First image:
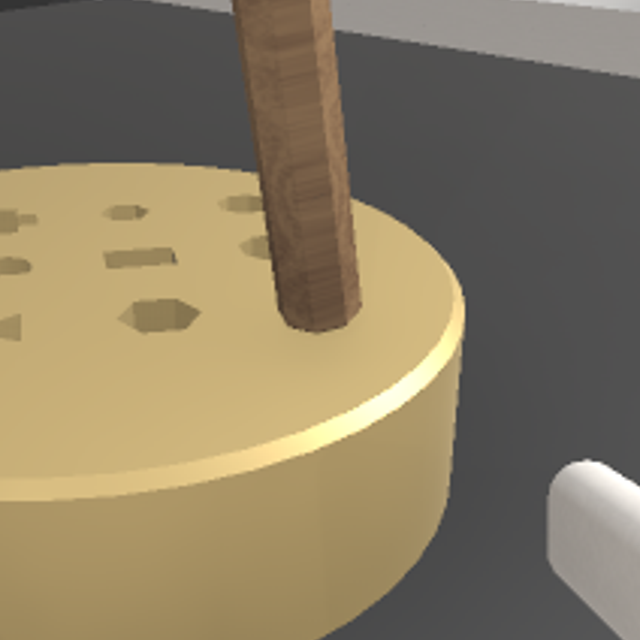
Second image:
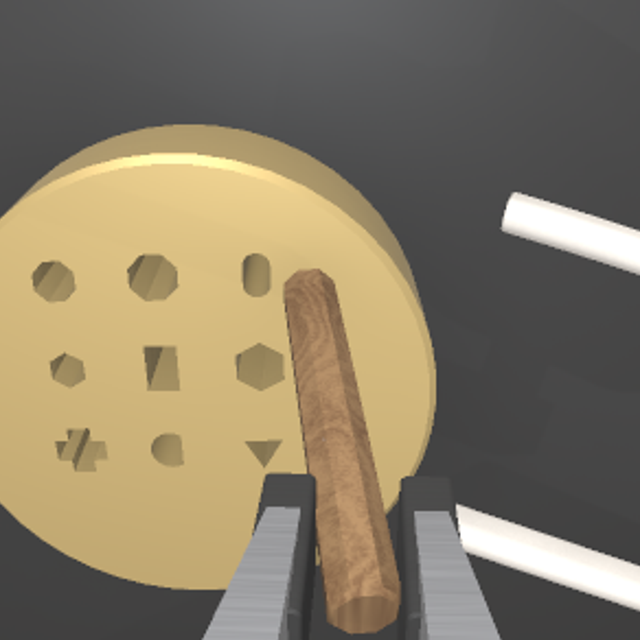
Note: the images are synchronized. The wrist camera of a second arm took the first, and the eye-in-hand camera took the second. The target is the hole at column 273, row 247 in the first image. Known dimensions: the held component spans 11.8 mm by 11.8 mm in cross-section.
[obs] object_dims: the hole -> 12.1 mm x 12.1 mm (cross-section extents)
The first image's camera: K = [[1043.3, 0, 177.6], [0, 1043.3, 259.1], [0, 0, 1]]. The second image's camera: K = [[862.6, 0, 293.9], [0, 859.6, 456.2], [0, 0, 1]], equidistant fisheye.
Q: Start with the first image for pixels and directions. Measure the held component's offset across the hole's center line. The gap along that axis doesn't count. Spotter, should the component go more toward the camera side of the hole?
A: No

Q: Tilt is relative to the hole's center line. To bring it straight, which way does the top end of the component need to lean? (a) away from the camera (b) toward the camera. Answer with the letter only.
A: a

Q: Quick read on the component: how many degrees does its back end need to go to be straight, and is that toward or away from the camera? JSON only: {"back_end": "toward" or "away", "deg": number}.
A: {"back_end": "away", "deg": 8}

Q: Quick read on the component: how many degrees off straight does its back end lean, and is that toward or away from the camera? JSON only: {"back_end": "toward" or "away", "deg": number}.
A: {"back_end": "toward", "deg": 8}

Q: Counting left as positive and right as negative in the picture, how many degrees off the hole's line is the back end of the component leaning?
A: 8°

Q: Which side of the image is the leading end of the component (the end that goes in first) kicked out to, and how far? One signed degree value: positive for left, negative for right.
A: -8°

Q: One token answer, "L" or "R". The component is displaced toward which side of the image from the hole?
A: R

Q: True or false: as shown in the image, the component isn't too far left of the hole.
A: True
